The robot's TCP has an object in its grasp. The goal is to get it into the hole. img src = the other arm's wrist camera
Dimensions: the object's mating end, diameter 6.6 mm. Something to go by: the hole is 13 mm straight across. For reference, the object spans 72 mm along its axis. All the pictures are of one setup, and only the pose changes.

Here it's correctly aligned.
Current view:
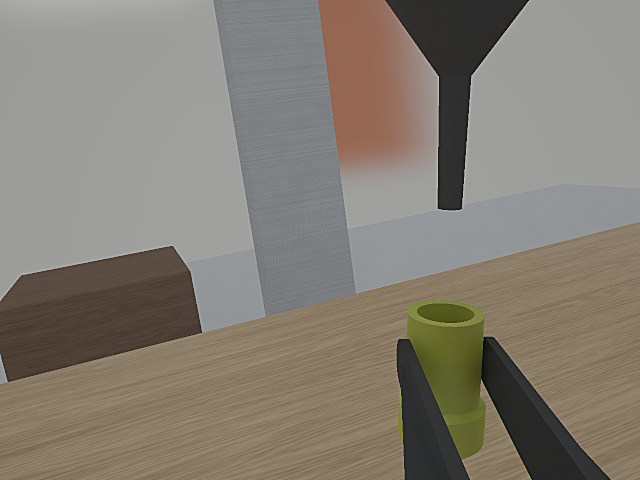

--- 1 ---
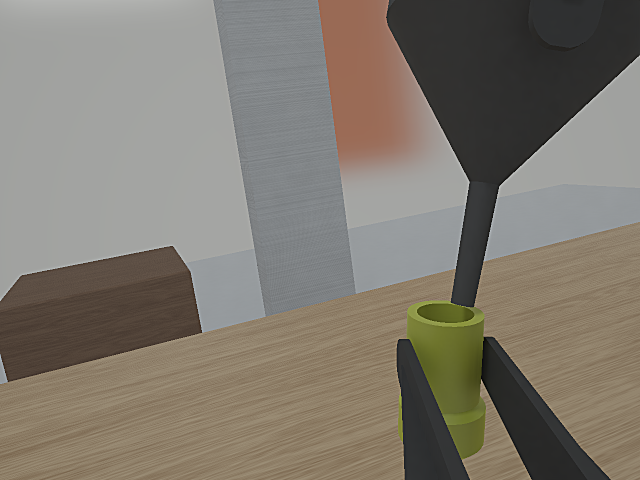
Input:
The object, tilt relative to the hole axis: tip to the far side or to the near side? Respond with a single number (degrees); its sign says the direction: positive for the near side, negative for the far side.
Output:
+12

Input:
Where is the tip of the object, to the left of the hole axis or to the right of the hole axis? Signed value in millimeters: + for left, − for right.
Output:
-3.7
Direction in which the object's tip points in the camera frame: [-0.17, 0.98, 0.05]

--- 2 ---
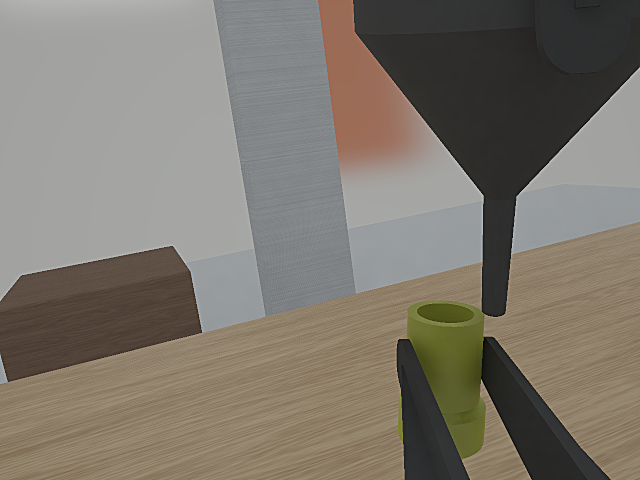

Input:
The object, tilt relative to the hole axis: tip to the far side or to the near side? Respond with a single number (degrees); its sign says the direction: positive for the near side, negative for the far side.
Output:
-12

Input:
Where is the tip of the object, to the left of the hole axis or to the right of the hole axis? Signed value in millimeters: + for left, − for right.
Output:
-10.6
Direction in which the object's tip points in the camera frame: [0.08, 0.91, 0.40]
